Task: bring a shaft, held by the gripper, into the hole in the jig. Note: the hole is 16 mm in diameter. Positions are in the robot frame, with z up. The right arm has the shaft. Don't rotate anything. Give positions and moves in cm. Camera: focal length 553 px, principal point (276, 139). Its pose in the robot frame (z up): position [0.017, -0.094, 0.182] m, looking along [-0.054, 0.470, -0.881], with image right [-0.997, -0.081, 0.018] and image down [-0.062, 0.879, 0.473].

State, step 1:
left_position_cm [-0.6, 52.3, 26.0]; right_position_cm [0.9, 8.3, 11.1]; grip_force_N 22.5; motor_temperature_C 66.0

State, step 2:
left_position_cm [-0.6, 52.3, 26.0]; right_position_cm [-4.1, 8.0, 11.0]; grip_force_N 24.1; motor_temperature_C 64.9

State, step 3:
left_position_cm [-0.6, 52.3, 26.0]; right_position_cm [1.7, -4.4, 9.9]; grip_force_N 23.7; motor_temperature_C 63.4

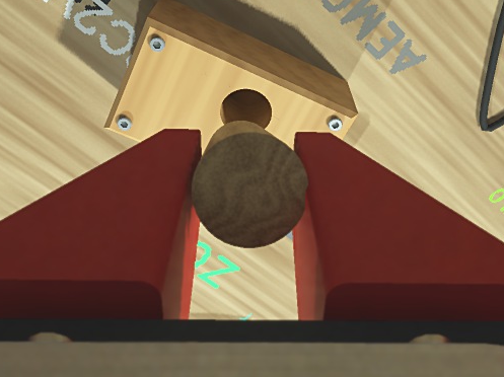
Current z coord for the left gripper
26.0 cm
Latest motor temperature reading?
63.4 C
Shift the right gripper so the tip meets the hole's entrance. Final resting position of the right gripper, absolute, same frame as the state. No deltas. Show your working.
Now at [1.7, -4.4, 9.9]
Move by [0.0, 1.1, -4.5]
x: 1.7 + 0.0 = 1.7
y: -4.4 + 1.1 = -3.3
z: 9.9 - 4.5 = 5.4
Answer: [1.7, -3.3, 5.4]
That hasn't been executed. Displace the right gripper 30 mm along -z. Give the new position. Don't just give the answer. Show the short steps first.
Now at [1.7, -4.4, 9.9]
Move by [0.0, 0.0, -3.0]
x: 1.7 + 0.0 = 1.7
y: -4.4 + 0.0 = -4.4
z: 9.9 - 3.0 = 6.9
Answer: [1.7, -4.4, 6.9]
